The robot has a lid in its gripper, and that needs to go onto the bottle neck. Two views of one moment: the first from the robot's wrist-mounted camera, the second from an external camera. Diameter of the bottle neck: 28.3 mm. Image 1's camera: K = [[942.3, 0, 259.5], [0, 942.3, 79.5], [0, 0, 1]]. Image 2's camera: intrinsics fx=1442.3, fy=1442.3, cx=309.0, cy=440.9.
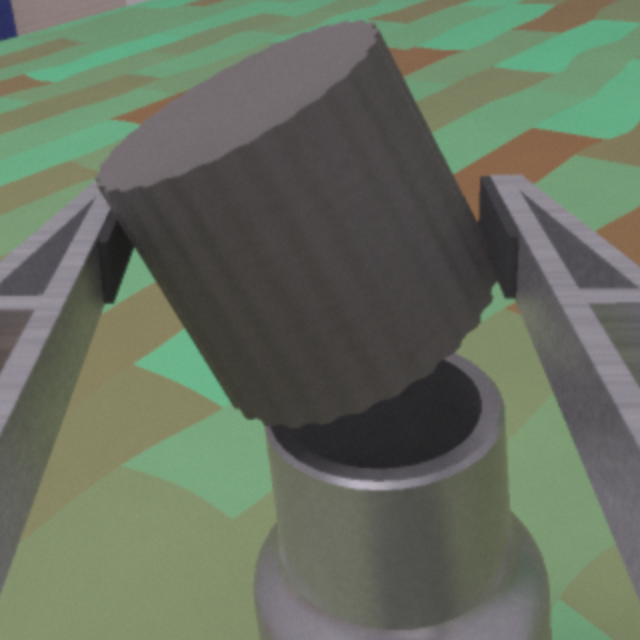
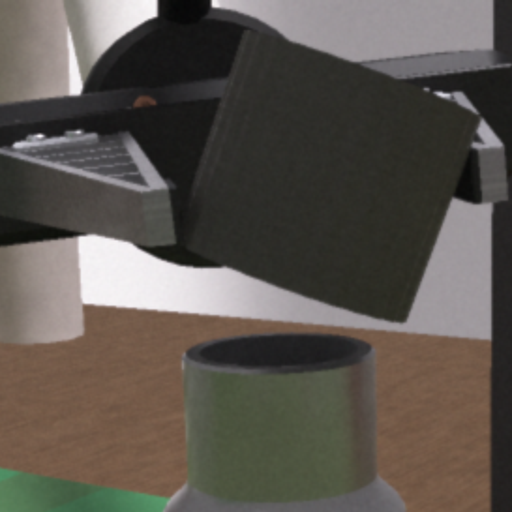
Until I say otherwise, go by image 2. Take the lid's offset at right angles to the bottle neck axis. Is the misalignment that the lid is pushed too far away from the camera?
No

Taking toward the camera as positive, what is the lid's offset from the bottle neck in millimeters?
1.6 mm

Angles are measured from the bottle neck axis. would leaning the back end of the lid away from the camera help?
no

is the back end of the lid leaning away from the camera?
yes

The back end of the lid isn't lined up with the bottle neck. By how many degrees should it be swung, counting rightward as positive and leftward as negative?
-21.2°

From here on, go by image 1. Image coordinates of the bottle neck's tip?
(381, 402)

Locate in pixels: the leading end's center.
(357, 317)

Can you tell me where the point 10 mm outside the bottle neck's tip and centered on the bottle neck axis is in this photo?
(374, 327)

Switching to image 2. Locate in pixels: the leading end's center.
(291, 280)

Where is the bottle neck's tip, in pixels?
(278, 349)

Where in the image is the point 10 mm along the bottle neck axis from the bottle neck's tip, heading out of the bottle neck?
(276, 281)

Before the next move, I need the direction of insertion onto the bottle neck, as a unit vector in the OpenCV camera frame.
[0.03, 0.97, 0.26]

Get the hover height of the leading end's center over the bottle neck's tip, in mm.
10.4 mm

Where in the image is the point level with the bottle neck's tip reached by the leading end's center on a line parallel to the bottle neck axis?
(293, 351)

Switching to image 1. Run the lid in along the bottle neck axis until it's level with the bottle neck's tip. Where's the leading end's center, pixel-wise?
(365, 394)
